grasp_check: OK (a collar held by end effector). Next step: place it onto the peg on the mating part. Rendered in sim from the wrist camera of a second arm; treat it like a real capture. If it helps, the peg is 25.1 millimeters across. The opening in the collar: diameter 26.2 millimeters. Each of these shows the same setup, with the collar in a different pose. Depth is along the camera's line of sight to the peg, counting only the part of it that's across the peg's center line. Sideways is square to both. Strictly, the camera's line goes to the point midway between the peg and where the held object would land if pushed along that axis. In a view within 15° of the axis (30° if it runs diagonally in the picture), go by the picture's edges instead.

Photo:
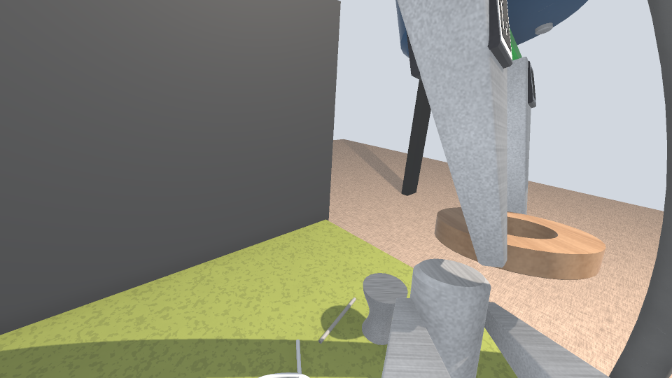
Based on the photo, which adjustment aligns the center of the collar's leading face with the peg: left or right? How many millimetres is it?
left, 15.2 mm
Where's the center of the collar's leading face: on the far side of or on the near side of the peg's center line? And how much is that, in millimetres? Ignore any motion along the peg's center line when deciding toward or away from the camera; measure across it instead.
far side, 12.3 mm
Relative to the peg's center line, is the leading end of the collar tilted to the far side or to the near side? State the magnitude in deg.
far side, 1.4°
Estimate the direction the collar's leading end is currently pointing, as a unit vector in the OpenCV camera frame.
[-0.06, 0.98, 0.20]

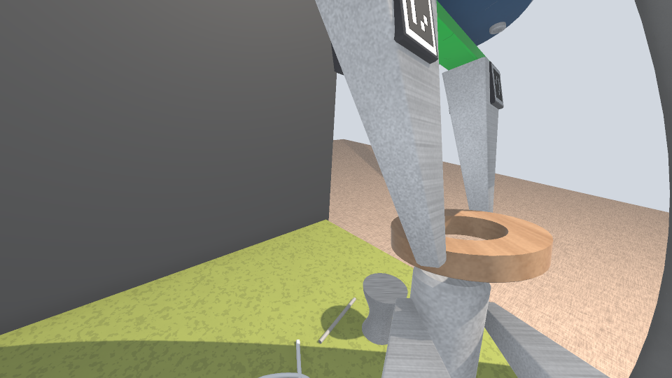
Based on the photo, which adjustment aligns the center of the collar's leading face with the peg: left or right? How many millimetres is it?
left, 2.2 mm
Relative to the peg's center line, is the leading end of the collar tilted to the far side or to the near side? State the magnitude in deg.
far side, 3.5°
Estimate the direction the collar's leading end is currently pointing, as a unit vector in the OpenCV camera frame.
[0.05, 0.98, 0.18]

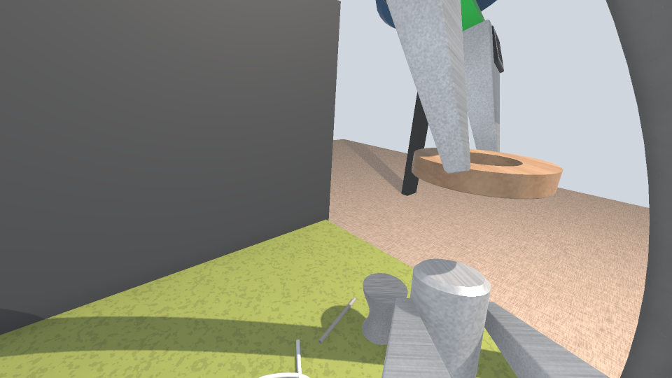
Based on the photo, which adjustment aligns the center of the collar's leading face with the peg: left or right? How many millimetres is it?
left, 3.8 mm
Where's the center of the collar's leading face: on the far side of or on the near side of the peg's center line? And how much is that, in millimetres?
far side, 17.0 mm
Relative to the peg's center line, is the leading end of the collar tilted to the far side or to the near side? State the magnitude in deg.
far side, 8.3°
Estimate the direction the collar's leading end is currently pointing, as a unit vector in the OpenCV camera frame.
[-0.04, 0.95, 0.32]

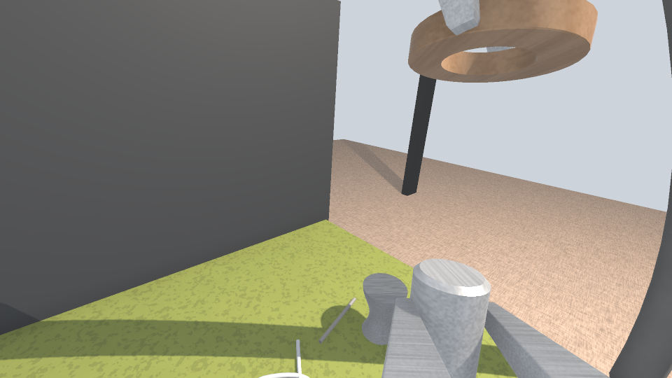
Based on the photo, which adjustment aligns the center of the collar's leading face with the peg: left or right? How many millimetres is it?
left, 1.6 mm
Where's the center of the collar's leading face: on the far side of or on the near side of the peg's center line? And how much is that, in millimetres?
far side, 2.6 mm
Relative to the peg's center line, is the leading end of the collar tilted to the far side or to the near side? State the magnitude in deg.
near side, 1.3°
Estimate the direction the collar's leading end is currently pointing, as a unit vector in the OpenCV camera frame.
[-0.09, 0.98, 0.16]

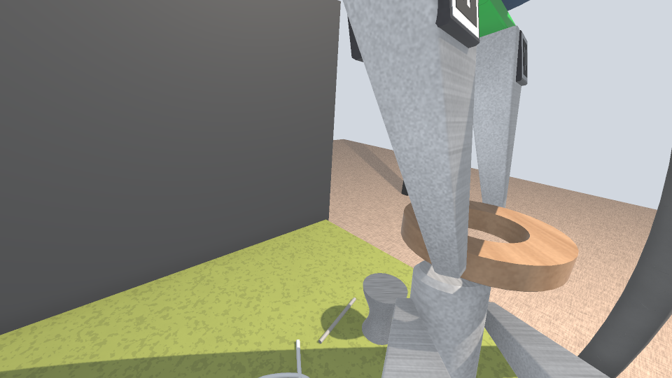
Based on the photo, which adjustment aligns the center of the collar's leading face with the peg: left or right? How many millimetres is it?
left, 5.9 mm
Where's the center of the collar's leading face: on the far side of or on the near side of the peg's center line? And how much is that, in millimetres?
near side, 1.6 mm
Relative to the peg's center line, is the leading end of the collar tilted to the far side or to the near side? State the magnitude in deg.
far side, 7.2°
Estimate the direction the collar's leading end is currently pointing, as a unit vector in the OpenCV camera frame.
[-0.06, 0.95, 0.31]

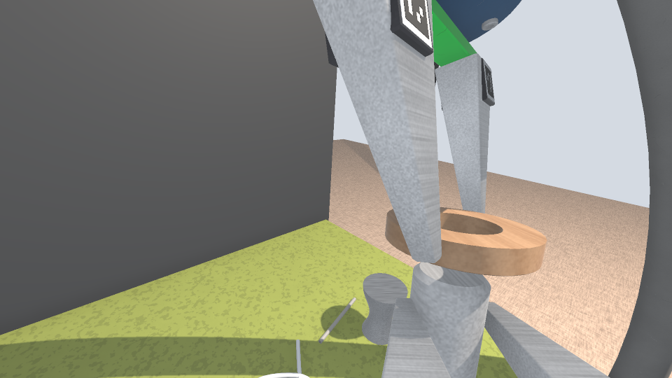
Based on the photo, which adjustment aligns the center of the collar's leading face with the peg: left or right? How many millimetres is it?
0.0 mm
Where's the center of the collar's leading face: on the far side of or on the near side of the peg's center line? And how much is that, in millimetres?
0.0 mm
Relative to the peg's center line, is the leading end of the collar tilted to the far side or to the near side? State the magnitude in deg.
0.0°
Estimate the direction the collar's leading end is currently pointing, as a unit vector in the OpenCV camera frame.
[-0.05, 0.98, 0.17]
